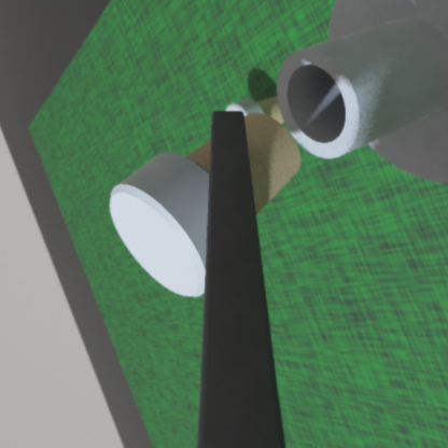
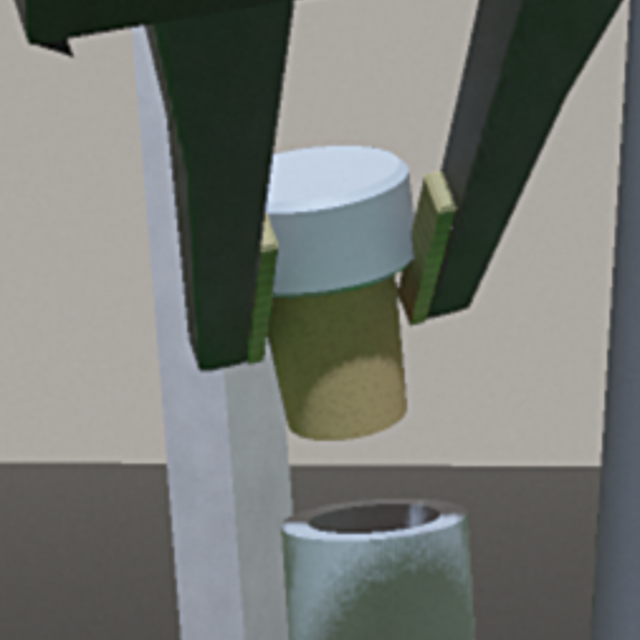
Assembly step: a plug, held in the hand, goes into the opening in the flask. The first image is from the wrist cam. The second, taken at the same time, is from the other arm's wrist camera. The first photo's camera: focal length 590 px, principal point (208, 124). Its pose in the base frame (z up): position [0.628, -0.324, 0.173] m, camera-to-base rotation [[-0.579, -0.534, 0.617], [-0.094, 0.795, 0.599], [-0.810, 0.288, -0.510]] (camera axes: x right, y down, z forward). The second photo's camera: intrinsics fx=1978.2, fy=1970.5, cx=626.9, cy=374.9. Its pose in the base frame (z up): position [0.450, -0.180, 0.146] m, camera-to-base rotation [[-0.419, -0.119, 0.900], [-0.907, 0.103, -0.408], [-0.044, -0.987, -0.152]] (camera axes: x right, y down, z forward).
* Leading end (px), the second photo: (347, 415)
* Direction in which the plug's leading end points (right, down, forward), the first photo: [0.67, -0.51, 0.54]
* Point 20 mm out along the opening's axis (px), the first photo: (241, 131)
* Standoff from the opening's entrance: 15 mm

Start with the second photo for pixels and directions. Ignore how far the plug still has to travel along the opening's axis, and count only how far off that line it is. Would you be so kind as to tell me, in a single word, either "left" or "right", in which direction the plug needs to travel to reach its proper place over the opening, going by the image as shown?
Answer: right
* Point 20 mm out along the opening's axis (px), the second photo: (364, 368)
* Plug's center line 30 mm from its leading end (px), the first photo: (162, 236)
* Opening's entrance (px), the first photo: (315, 104)
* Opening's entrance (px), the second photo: (374, 518)
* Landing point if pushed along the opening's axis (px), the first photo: (320, 124)

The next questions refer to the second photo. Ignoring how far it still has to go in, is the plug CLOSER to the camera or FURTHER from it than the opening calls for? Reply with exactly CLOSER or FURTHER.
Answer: CLOSER

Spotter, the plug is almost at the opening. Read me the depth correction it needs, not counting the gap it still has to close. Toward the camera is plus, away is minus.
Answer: -4 mm
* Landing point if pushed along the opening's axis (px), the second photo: (355, 526)
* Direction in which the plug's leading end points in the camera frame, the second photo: [0.08, 0.91, 0.40]
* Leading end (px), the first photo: (269, 145)

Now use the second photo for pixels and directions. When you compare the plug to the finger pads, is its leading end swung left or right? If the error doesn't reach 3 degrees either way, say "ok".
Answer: ok

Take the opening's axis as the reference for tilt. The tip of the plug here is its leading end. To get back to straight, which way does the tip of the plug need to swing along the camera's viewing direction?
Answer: Toward the camera

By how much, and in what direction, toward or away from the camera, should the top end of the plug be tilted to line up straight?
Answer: 14° away from the camera

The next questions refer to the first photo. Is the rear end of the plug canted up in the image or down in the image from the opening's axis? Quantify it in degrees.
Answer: Down, 15 degrees

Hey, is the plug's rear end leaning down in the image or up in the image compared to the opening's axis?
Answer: Down
